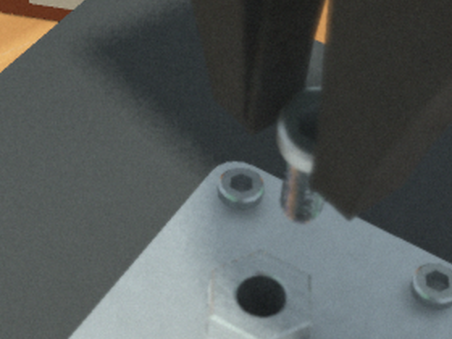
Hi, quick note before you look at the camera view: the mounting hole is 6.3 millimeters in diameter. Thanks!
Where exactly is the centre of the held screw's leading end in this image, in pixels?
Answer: (301, 203)

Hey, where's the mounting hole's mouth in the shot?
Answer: (261, 294)

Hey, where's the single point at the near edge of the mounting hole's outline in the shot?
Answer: (257, 314)

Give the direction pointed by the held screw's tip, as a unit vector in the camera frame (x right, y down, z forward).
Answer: [-0.05, 0.37, 0.93]

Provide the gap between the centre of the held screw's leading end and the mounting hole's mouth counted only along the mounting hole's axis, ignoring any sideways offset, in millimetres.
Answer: 16 mm

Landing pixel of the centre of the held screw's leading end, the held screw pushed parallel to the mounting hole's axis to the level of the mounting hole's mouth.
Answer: (284, 286)

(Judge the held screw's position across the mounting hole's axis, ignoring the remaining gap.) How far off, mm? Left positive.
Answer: -3 mm

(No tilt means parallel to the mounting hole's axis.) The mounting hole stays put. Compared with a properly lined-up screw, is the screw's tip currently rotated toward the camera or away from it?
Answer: The tip is rotated 23° away from the camera.

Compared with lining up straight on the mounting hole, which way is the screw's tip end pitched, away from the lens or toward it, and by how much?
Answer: Away from the lens, 23°

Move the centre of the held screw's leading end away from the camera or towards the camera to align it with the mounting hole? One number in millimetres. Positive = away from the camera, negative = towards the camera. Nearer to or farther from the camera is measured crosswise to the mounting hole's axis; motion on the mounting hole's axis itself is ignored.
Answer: -2
